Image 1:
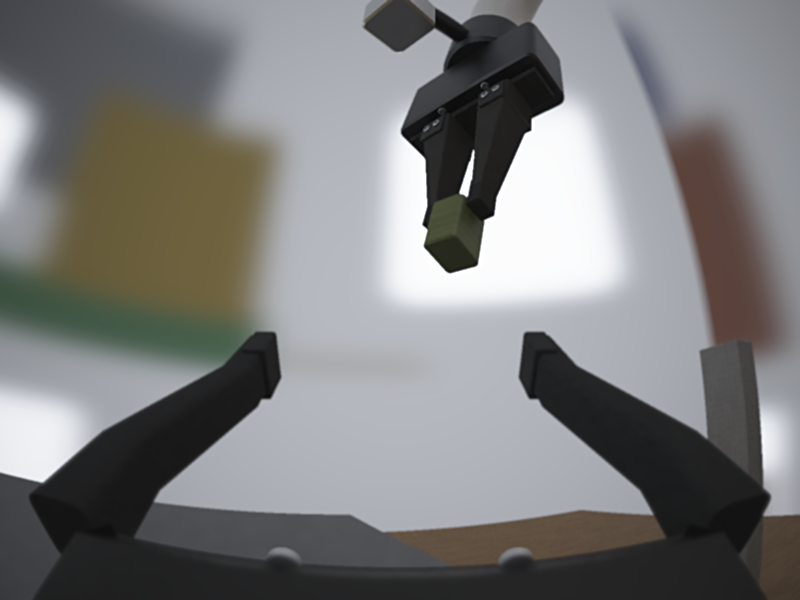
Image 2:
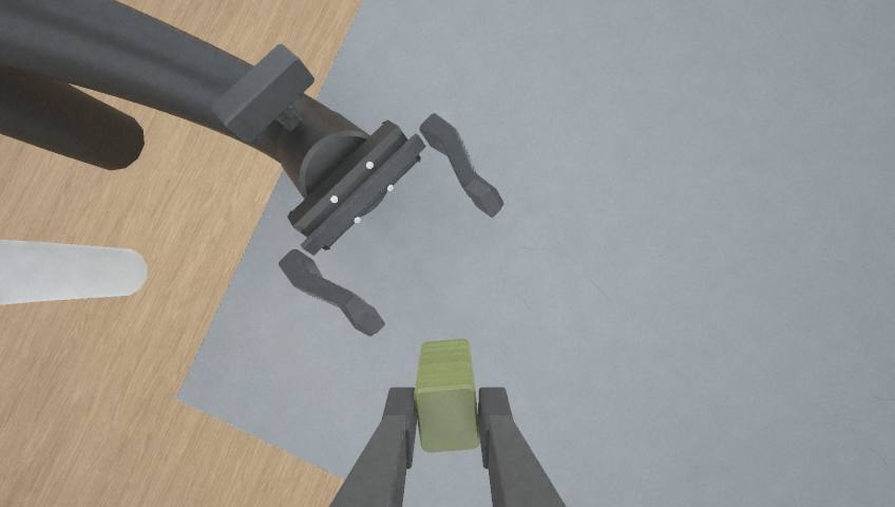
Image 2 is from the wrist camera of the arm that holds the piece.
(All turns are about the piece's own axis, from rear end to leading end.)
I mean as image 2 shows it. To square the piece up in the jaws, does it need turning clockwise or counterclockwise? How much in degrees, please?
Clockwise, 6°
